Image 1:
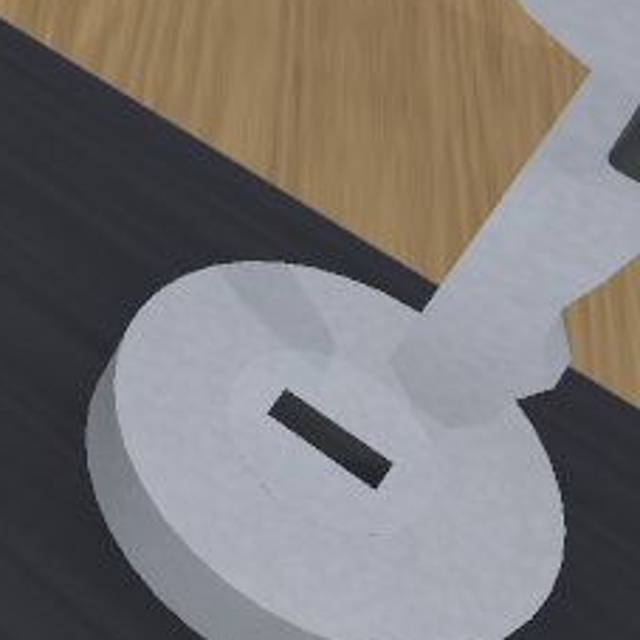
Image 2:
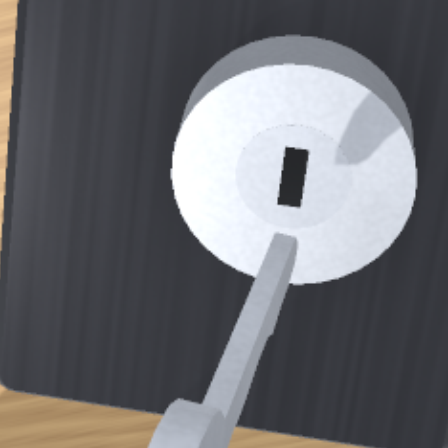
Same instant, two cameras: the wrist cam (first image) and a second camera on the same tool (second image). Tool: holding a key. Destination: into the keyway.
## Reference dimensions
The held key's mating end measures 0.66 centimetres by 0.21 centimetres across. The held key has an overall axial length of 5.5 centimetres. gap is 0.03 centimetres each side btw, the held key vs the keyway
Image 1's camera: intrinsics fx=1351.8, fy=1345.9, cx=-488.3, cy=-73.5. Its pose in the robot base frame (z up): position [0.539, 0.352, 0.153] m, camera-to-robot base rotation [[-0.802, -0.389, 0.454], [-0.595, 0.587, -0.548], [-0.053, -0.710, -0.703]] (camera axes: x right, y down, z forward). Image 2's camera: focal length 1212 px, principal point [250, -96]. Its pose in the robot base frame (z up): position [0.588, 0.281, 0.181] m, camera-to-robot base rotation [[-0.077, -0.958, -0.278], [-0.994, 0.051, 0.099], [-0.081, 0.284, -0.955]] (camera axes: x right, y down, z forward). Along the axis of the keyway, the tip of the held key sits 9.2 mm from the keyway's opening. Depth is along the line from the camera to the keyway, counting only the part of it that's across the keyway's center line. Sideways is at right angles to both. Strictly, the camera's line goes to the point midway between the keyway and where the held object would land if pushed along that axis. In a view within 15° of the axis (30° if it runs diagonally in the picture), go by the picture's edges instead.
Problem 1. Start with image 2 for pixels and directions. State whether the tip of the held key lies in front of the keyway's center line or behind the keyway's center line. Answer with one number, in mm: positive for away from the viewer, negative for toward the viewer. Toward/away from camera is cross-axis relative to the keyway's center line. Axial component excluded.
3.1
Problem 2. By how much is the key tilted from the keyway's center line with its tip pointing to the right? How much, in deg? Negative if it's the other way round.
8
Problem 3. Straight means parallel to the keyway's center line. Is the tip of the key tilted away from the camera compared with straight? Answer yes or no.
yes
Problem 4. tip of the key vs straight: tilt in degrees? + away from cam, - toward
+3°
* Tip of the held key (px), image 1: [439, 404]
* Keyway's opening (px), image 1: [329, 438]
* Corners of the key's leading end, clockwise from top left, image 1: [430, 381], [465, 403], [448, 428], [413, 406]
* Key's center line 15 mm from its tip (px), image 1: [530, 293]
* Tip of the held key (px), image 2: [286, 249]
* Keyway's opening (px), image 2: [293, 177]
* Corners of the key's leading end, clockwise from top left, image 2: [278, 238], [298, 243], [295, 260], [275, 255]
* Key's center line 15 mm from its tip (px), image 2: [254, 330]
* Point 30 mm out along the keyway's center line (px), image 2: [276, 353]
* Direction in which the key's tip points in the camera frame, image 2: [0.22, -0.22, 0.95]
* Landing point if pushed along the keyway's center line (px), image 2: [291, 202]
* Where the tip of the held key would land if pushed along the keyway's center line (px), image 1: [378, 469]
